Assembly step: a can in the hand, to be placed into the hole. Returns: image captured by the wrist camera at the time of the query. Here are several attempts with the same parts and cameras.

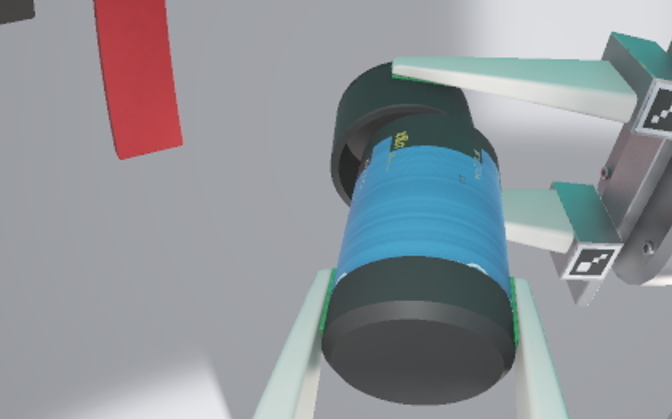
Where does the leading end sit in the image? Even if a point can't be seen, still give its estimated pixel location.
(430, 166)
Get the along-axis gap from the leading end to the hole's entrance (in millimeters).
4.7 mm

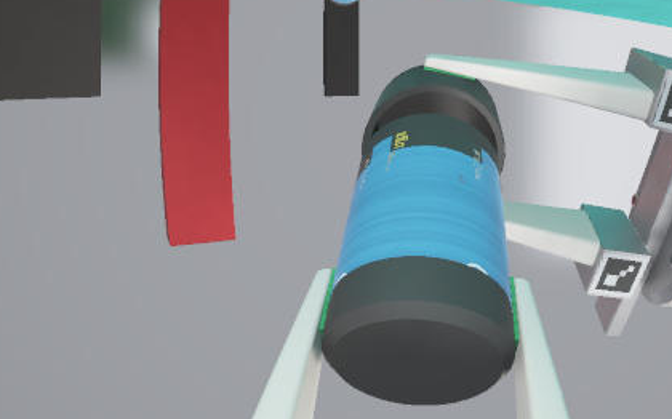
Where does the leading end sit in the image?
(430, 166)
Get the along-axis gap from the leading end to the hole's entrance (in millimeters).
14.1 mm

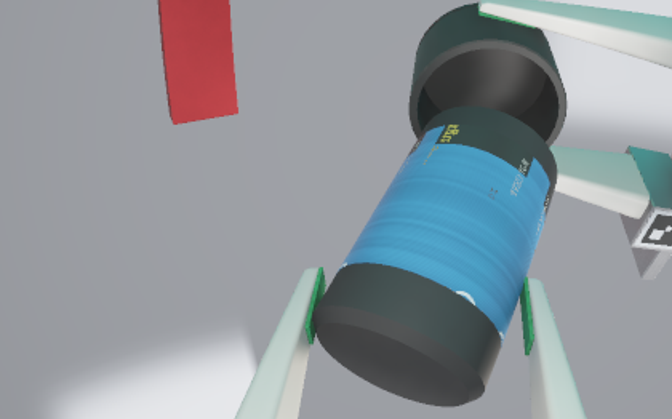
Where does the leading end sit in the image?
(490, 157)
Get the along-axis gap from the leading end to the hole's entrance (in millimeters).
10.6 mm

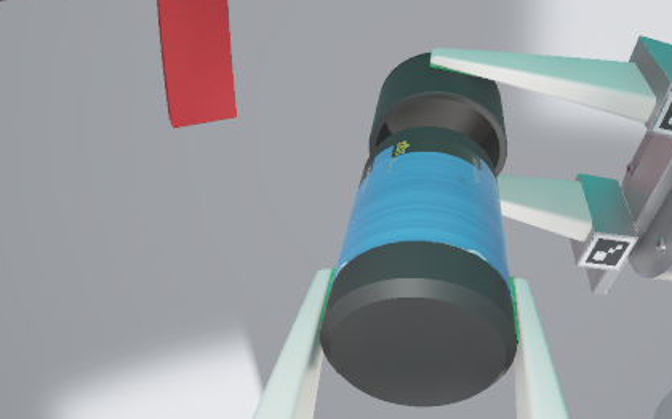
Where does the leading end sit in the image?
(429, 182)
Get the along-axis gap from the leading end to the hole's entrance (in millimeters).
17.9 mm

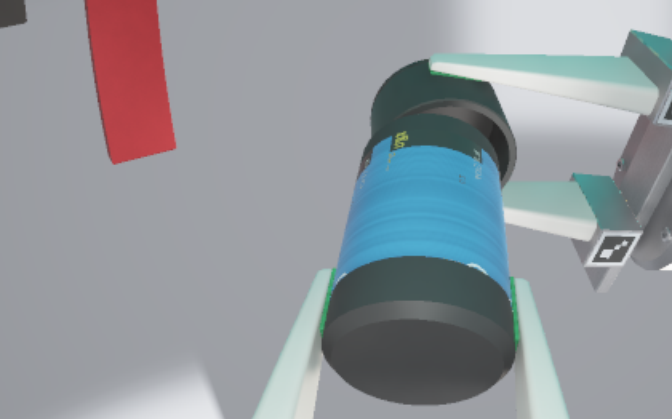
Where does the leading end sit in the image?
(430, 166)
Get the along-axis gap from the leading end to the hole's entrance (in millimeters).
9.6 mm

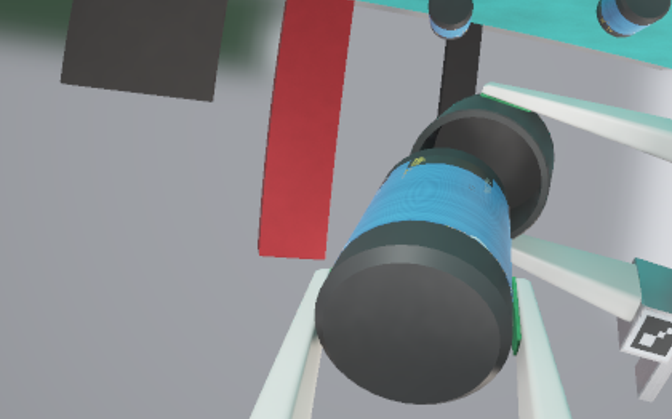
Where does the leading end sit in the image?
(443, 208)
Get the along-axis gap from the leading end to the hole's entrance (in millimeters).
10.4 mm

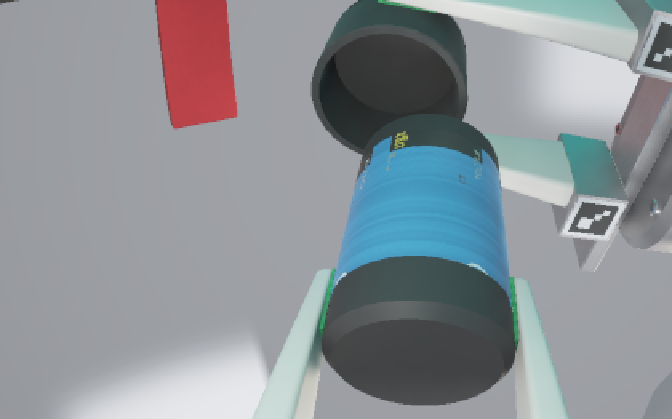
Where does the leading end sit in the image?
(430, 166)
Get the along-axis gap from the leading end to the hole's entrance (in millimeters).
9.9 mm

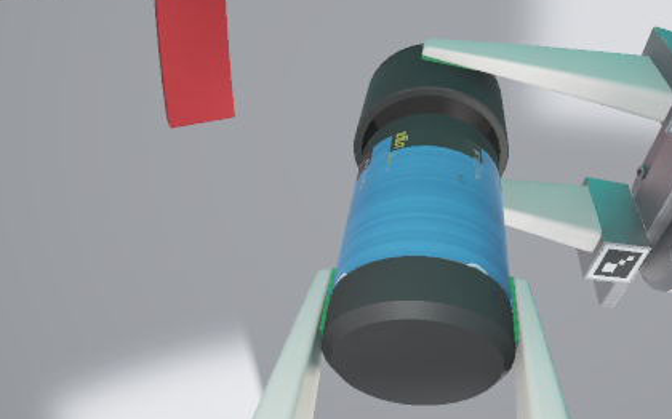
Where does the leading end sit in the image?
(430, 166)
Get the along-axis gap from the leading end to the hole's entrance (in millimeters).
4.5 mm
